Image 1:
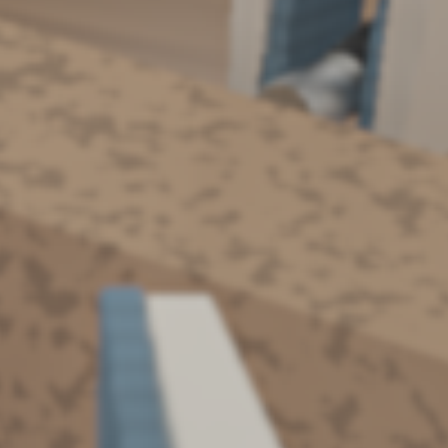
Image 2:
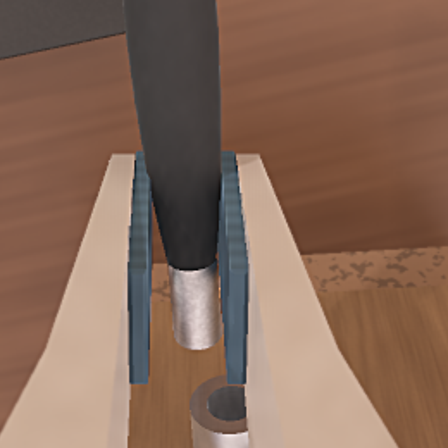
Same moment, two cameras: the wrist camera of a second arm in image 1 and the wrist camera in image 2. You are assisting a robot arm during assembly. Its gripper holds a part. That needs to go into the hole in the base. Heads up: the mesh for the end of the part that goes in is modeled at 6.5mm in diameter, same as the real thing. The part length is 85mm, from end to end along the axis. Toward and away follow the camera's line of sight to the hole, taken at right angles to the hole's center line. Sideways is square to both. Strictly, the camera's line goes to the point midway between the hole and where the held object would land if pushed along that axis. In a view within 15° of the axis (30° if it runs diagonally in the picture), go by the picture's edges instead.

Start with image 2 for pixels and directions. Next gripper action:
Swing the part's tail end 5° nearer to the camera, pivoting on its tip. Move the part 3.7 mm to the right and 0.5 mm nearer to the camera. Then guide it straight in.
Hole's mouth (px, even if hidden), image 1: (258, 163)
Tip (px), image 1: (282, 115)
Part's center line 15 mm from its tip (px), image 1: (352, 80)
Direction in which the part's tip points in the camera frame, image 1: [-0.55, 0.19, -0.81]
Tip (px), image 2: (198, 335)
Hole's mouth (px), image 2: (230, 403)
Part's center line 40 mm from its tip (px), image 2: (174, 58)
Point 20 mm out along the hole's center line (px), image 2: (222, 285)
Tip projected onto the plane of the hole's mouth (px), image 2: (204, 402)
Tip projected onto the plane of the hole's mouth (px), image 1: (222, 156)
